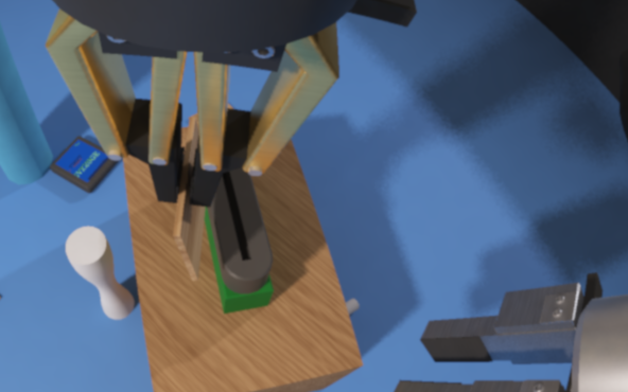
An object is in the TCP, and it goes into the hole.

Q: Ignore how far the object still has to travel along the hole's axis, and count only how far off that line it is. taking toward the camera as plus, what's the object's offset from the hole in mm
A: +16.0 mm
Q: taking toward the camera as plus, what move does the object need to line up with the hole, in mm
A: -16.0 mm
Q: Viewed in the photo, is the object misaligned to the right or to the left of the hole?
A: Left
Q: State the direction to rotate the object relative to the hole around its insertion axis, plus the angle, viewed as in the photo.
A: counterclockwise, 15.0°
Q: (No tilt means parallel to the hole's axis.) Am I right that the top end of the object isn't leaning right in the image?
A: Yes
